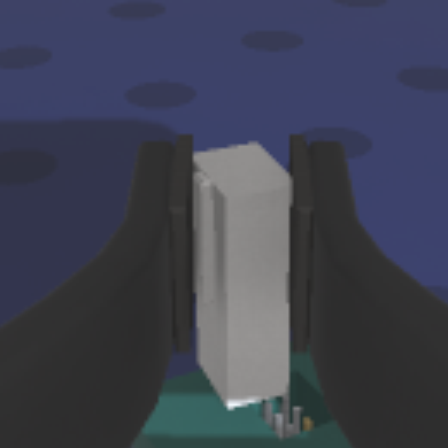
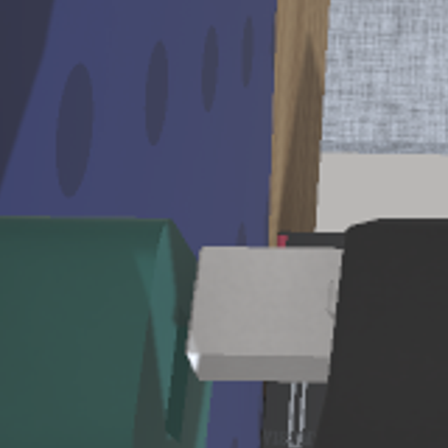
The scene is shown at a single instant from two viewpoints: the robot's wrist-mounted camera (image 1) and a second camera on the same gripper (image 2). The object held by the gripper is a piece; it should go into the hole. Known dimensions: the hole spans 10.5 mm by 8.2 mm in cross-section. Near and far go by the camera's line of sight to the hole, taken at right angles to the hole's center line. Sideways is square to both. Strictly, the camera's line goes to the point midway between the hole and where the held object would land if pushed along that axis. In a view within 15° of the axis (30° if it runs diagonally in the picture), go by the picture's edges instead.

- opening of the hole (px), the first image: (289,403)
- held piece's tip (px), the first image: (242,379)
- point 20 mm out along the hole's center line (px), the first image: (293,255)
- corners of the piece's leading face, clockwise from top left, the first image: (198,363), (256,350), (288,395), (227,410)
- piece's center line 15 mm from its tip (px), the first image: (242,270)
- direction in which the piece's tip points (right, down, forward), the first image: [0.00, 0.87, 0.50]
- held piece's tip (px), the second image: (197,313)
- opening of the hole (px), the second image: (179,375)
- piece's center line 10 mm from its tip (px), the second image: (305,314)
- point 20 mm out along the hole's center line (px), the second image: (394,378)
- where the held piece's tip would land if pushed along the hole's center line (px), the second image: (180,312)
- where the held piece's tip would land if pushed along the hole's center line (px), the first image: (242,390)
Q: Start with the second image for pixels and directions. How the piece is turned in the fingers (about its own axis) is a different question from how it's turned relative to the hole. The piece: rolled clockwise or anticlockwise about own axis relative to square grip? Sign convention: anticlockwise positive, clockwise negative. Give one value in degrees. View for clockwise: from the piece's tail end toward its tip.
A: 22
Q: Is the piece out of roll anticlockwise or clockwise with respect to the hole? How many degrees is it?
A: clockwise, 7°
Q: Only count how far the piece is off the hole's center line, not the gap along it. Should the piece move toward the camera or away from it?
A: away
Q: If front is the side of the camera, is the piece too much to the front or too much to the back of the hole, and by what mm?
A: Too much to the front, 2.7 mm.
